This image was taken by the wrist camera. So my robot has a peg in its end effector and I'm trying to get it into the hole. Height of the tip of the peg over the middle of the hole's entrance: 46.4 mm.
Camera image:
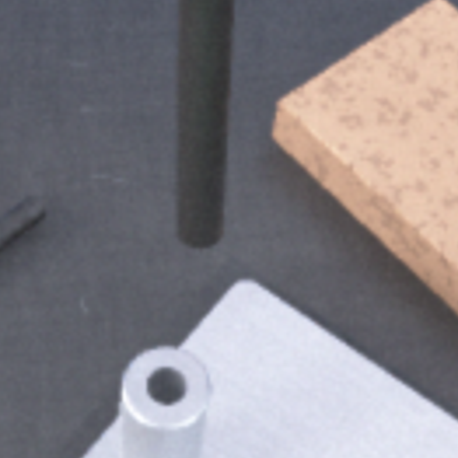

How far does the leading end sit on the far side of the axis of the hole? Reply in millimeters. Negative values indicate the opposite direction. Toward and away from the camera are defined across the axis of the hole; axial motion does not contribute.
1
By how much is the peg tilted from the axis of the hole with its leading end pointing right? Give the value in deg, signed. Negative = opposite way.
3.1
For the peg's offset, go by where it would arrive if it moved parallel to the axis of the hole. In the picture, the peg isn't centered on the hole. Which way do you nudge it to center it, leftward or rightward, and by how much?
Leftward, 2 mm
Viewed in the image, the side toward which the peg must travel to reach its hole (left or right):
Left
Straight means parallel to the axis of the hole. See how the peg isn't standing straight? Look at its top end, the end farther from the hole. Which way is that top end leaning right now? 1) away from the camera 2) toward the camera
1
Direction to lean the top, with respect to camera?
Toward the camera.
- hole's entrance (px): [166, 385]
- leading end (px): [199, 230]
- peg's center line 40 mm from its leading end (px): [205, 12]
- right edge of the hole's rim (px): [187, 388]
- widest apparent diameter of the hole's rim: 42 px
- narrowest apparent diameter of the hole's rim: 38 px
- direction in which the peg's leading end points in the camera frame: [-0.02, 0.71, 0.70]
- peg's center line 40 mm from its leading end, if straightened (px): [221, 42]
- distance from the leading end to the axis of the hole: 3 mm
